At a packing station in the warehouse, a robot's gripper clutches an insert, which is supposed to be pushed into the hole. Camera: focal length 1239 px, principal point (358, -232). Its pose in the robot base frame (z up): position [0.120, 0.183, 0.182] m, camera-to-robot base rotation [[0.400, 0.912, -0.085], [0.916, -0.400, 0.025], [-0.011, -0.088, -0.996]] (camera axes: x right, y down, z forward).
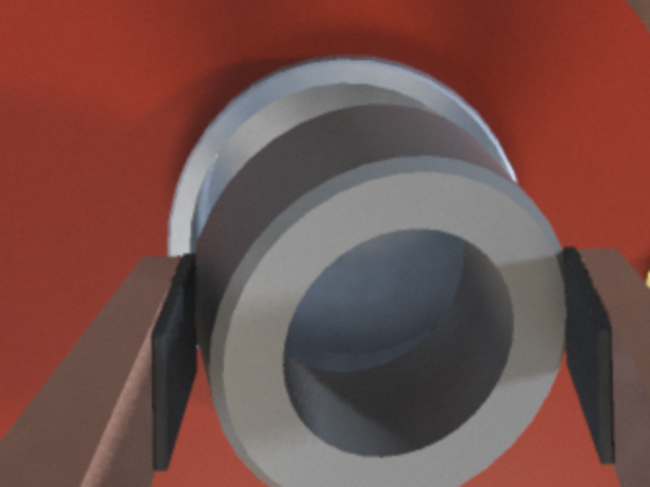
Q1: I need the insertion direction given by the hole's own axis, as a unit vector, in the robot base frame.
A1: [0.00, 0.00, -1.00]
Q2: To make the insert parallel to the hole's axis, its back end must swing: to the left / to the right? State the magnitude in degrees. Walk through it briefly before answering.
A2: Leading end at (361, 269)
10 mm back along its center line: (388, 320)
If it were straight, that would be at (360, 300)
The difference has a component of 29.3 px to the right
At about 10.0 px/mm, that's 29.3 / 10.0 = 2.9 mm
Its back end leans asin(2.9 / 10) = 17° that way, so its leading end points to the left
Answer: 17° left
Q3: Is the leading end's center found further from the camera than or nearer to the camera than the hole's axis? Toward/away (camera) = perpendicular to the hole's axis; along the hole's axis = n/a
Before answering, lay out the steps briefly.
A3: Leading end at (361, 269), hole at (347, 244)
Gap along the axis ≈ 14.6 mm
Pushed straight in, it lands at (362, 230)
Its miss has a component of 14.2 px nearer to the camera
Scale that way ≈ 8.61 px/mm
Offset = 14.2 / 8.61 = 1.6 mm
Answer: nearer
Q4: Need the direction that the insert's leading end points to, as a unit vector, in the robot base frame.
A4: [-0.31, -0.17, -0.94]
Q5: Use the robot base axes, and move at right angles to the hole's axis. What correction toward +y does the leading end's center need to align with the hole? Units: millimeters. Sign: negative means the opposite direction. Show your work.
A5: Move to the right ≈ -1.7 mm, along [0.44, 0.90, 0.00]
Move further from the camera ≈ 1.6 mm, along [0.90, -0.44, 0.00]
y: -1.7 × 0.9 + 1.6 × -0.44 = -2.2 mm
Answer: -2.2
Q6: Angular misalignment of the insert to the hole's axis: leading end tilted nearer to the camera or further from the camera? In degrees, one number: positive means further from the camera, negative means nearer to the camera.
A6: -12
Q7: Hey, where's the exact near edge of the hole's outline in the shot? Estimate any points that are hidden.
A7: (354, 83)
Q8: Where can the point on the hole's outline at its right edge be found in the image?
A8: (505, 252)
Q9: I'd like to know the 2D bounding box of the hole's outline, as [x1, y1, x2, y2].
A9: [190, 83, 504, 408]
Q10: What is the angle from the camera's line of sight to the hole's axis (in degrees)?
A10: 16
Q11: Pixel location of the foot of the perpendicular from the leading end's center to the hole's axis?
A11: (344, 284)
